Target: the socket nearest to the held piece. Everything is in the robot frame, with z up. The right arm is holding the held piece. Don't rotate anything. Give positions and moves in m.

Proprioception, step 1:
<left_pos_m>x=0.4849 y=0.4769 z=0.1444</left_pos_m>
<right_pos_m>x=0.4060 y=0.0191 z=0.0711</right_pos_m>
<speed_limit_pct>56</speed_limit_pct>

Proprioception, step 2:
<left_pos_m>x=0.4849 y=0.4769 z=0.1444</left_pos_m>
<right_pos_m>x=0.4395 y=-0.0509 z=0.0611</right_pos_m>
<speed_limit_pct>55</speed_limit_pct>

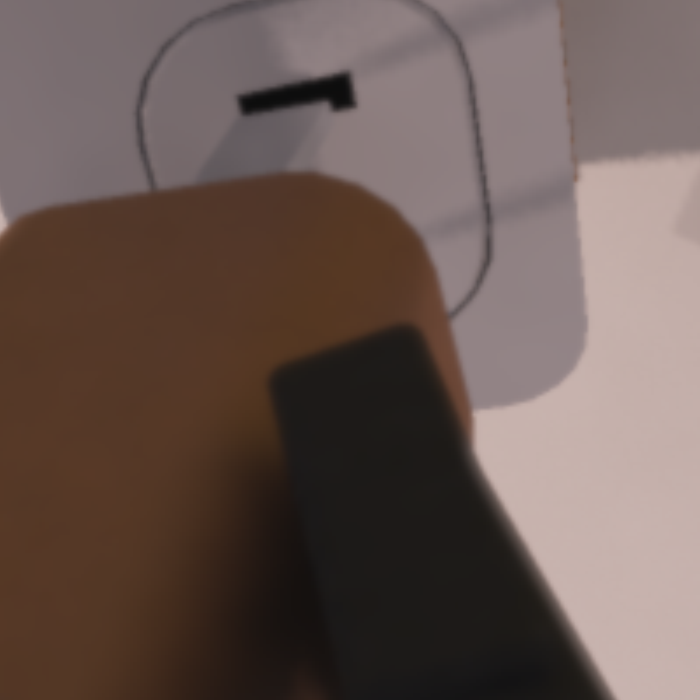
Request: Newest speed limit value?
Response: 55%
